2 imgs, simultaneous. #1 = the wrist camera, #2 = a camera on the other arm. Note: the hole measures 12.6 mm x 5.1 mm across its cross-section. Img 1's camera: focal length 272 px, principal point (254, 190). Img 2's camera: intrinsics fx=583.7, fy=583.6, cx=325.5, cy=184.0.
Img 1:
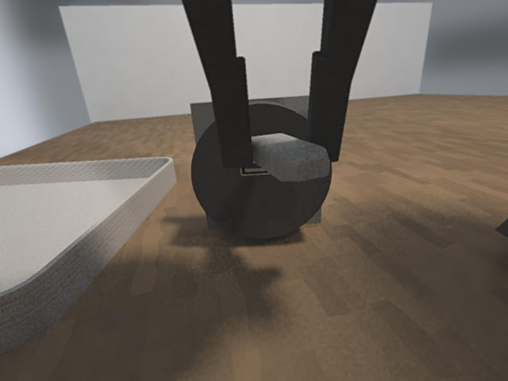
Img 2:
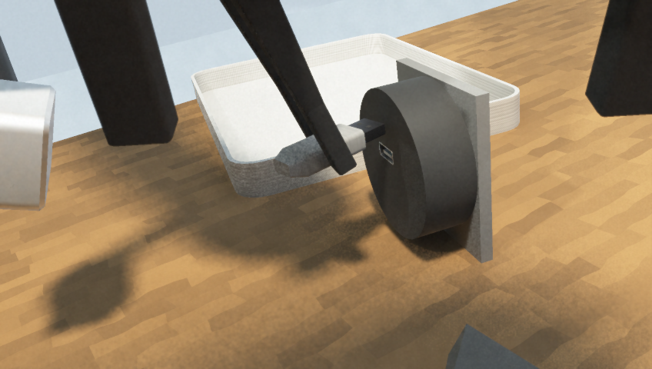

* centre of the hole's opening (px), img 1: (255, 168)
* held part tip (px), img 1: (254, 140)
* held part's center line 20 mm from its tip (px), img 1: (274, 150)
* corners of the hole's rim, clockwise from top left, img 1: (241, 163), (269, 162), (269, 173), (241, 174)
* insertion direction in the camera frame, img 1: [0.01, -0.37, 0.93]
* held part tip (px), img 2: (375, 125)
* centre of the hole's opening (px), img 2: (386, 153)
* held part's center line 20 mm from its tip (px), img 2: (336, 143)
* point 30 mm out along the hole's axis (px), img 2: (317, 172)
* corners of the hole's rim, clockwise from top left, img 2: (379, 142), (392, 152), (393, 164), (380, 153)
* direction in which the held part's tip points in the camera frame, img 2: [0.77, -0.38, 0.52]
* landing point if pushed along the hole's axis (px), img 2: (383, 123)
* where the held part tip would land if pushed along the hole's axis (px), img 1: (254, 139)
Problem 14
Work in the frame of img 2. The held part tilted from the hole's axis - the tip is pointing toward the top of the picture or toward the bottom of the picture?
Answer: up
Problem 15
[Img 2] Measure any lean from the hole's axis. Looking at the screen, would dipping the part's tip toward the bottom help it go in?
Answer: Yes
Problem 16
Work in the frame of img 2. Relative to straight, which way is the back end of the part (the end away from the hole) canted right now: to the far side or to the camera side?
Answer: Camera side
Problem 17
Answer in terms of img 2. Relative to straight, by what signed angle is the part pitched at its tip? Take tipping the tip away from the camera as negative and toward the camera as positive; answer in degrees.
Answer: -18.6°
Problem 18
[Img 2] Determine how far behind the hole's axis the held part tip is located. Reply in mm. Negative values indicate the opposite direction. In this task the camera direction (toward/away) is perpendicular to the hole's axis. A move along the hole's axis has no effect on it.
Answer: -5.7
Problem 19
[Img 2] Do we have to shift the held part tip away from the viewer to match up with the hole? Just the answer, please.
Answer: yes
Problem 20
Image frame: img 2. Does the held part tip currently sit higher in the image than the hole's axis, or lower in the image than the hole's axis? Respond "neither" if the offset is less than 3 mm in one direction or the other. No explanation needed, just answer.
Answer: higher
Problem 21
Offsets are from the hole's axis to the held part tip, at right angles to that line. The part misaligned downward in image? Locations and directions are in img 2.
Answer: No
